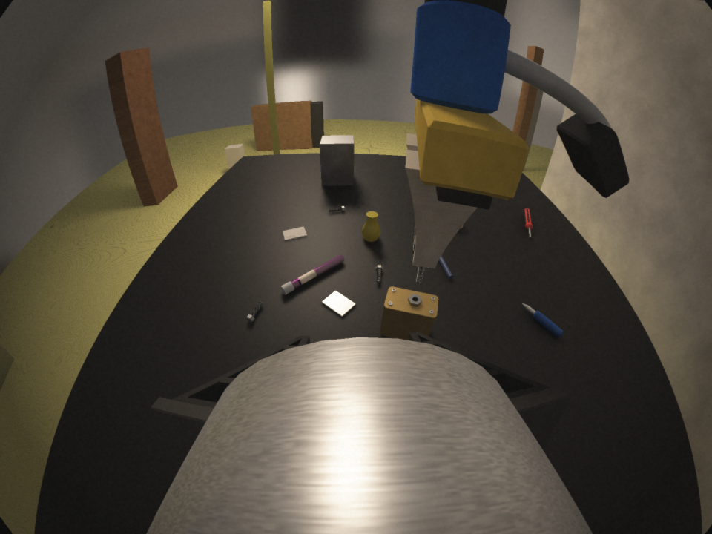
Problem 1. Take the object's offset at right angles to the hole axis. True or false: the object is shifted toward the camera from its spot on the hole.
True

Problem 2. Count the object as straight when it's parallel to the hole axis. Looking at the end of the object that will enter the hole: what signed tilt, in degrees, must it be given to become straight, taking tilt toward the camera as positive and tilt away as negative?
-11.4°

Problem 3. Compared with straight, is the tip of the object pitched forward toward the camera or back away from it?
The tip is pitched forward toward the camera.

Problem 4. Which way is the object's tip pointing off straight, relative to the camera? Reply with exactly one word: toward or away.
toward
